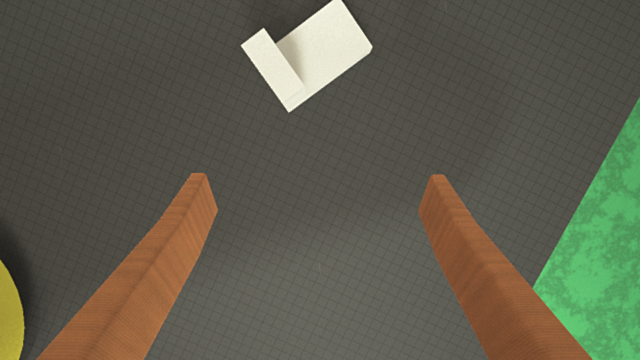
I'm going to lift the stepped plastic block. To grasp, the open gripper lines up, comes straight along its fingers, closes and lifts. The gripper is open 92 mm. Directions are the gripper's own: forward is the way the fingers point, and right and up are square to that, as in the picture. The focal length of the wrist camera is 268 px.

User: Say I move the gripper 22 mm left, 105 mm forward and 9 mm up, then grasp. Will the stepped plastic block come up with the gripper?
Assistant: Yes.

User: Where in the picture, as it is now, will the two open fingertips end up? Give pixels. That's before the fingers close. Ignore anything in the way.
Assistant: (223, 83) and (352, 84)
